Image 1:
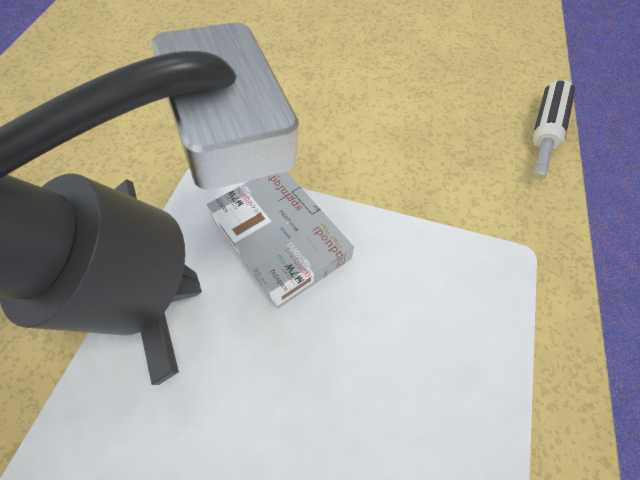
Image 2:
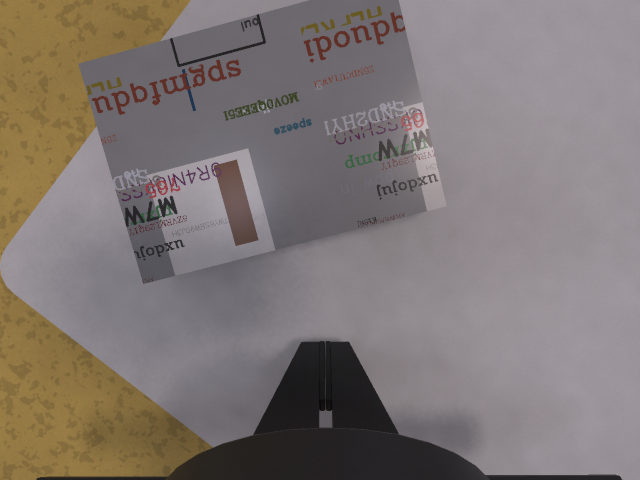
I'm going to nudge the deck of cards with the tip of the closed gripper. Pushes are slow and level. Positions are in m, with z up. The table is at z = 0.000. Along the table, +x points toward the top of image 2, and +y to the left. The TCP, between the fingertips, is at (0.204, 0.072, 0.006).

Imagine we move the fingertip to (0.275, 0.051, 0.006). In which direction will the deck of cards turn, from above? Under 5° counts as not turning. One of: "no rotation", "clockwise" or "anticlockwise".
anticlockwise

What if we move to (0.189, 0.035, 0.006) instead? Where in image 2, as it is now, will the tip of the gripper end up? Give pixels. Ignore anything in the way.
(436, 390)

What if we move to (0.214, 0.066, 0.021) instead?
(344, 328)

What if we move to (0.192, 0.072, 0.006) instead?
(325, 382)
